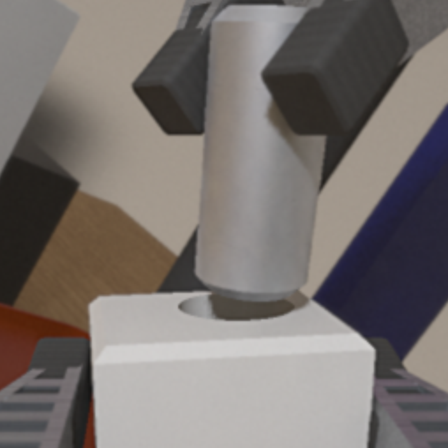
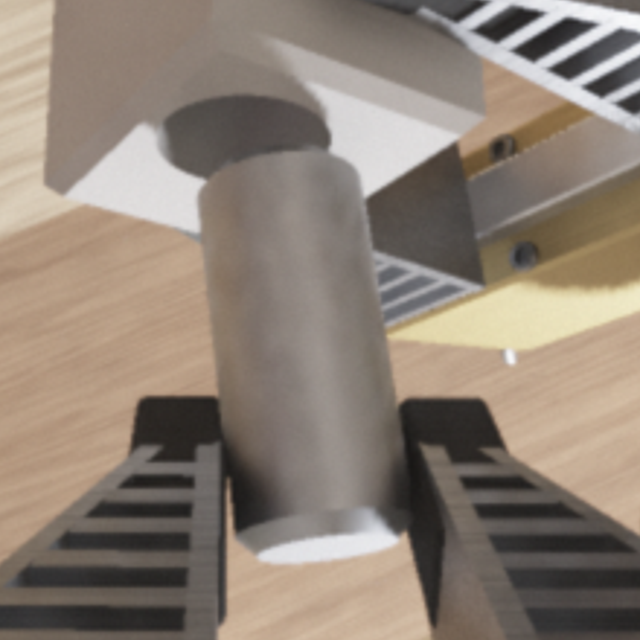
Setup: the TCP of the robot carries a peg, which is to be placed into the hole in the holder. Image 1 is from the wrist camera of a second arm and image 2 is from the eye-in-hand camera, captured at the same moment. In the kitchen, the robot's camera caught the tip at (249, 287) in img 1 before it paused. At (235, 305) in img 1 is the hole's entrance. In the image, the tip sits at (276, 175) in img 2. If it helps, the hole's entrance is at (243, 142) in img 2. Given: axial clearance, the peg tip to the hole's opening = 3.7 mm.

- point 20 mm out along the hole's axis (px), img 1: (237, 180)
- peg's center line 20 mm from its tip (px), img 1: (262, 157)
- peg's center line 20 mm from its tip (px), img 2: (300, 353)
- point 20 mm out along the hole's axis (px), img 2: (243, 318)
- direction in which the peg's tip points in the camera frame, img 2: [-0.11, -0.95, 0.31]
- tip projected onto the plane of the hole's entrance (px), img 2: (276, 144)
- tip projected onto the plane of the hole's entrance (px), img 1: (249, 310)
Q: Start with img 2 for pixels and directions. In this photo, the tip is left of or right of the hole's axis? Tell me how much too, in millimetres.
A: 3 mm right
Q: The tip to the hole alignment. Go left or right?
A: left
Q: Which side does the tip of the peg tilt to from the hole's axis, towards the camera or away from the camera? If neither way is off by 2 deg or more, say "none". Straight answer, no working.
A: none
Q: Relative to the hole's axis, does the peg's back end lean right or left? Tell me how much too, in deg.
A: 7 deg right
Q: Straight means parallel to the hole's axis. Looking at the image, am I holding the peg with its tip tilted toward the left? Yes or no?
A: Yes
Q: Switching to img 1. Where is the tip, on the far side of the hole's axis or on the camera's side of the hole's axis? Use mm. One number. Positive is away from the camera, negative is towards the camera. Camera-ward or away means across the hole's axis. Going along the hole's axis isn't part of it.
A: -3
